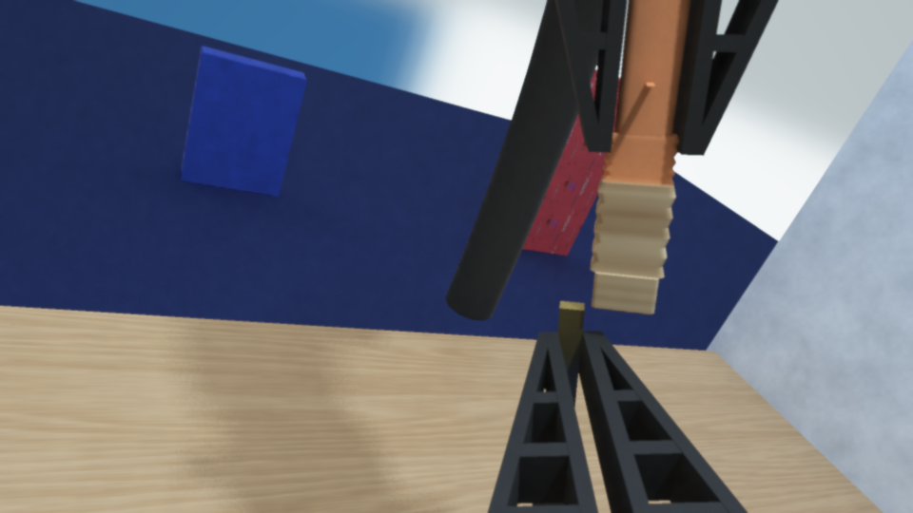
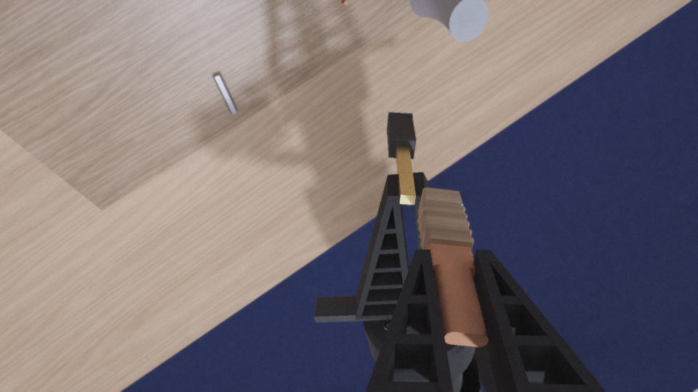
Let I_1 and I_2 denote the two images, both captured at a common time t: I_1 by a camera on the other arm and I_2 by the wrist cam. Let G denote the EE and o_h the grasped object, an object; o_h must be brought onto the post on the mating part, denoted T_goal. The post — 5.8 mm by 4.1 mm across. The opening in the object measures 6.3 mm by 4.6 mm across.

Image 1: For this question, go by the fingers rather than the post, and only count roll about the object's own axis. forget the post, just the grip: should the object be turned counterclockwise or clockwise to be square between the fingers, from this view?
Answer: counterclockwise
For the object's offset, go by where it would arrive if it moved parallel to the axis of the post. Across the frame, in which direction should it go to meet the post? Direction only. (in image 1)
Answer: left
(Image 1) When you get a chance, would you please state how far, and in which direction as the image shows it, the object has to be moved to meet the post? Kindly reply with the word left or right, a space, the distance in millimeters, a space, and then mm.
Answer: left 11 mm
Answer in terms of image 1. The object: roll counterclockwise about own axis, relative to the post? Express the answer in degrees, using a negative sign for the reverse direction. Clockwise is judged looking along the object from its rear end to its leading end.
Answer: -4
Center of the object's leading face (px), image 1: x=622, y=301
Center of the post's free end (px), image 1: x=572, y=305
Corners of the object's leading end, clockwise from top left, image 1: x=593, y=287, x=651, y=294, x=654, y=315, x=591, y=308
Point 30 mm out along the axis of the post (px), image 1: x=583, y=182
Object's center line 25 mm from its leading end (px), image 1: x=634, y=198
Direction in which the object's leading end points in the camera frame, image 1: [-0.02, 0.93, 0.36]
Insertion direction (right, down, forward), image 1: [-0.02, 0.93, 0.36]
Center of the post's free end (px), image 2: x=407, y=199
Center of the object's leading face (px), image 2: x=438, y=202
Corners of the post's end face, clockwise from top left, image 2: x=400, y=194, x=415, y=195, x=414, y=204, x=399, y=203
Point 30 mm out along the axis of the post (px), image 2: x=413, y=249
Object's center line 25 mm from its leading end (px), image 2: x=446, y=243
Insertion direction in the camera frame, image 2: [0.04, -0.56, 0.83]
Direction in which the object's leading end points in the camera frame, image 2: [0.04, -0.56, 0.83]
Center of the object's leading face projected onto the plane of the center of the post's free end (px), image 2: x=437, y=199
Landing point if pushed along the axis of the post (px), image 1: x=621, y=308
